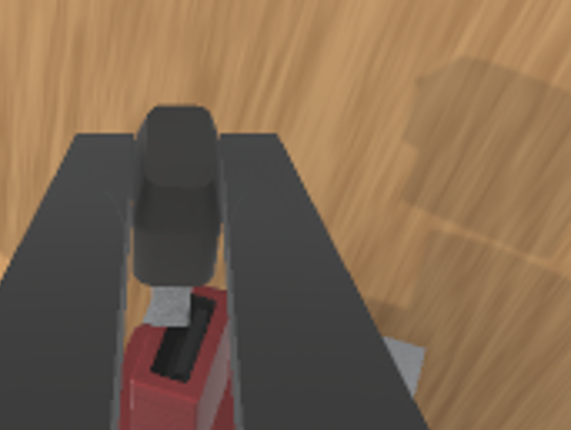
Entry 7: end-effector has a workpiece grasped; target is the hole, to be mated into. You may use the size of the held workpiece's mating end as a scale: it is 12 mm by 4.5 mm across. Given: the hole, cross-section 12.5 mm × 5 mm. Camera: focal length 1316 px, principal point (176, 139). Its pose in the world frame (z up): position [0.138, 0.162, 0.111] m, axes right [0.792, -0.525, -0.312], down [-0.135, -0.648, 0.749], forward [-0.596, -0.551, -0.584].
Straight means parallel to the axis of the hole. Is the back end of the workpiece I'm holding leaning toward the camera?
Yes.
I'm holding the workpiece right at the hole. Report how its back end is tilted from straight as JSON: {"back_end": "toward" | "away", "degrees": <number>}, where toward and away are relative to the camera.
{"back_end": "toward", "degrees": 2}
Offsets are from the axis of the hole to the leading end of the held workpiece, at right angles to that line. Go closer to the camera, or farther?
Closer.
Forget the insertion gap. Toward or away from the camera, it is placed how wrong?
Too far away from the camera
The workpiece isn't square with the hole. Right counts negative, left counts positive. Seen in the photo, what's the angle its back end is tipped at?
-2°
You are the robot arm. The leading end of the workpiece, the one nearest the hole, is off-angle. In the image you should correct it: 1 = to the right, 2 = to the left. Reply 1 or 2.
1
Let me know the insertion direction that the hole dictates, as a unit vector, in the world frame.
[-0.56, -0.83, 0.00]
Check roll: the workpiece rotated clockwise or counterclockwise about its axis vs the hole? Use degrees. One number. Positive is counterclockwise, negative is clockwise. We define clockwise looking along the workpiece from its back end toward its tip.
18
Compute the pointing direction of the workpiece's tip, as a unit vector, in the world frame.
[-0.59, -0.81, -0.02]
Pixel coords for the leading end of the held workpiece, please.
(169, 285)
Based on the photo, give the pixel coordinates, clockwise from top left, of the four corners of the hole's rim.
(180, 289), (217, 300), (187, 384), (149, 372)
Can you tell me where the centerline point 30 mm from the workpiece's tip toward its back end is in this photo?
(179, 146)
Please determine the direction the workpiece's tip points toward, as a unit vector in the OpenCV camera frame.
[-0.04, 0.59, 0.81]
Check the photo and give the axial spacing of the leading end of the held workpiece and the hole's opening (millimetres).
3.3 mm
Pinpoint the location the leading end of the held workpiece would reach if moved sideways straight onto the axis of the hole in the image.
(184, 322)
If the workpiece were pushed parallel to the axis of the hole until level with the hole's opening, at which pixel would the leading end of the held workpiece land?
(169, 298)
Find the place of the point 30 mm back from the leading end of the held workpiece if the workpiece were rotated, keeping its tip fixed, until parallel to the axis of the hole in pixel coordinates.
(172, 140)
